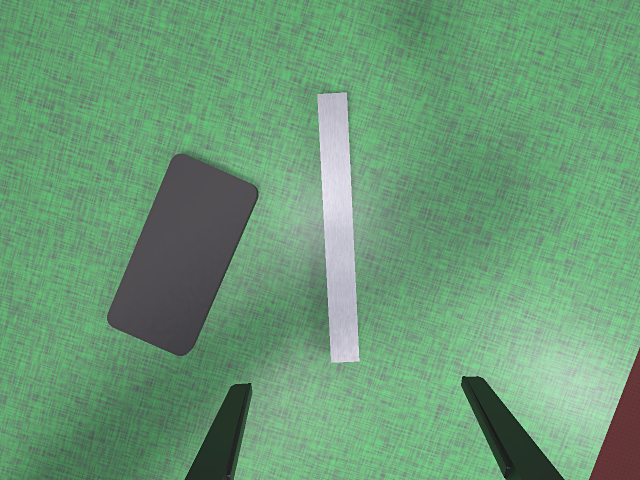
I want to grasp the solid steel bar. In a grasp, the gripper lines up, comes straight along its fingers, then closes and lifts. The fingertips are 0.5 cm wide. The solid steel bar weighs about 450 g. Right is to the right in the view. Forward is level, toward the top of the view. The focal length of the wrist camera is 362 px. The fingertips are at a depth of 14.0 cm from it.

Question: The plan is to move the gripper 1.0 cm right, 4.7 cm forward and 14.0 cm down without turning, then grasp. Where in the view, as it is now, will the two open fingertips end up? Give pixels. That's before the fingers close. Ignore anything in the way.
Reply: (301, 241) and (407, 237)

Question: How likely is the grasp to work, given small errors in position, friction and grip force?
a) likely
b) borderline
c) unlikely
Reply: a

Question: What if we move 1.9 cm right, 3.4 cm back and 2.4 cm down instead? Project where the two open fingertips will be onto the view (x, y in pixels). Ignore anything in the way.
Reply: (305, 435) and (482, 430)

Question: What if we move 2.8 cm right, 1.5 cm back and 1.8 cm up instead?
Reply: (324, 455) and (563, 448)

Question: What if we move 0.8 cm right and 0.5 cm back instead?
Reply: (271, 399) and (480, 393)

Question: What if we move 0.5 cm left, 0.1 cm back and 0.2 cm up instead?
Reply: (237, 390) and (448, 384)
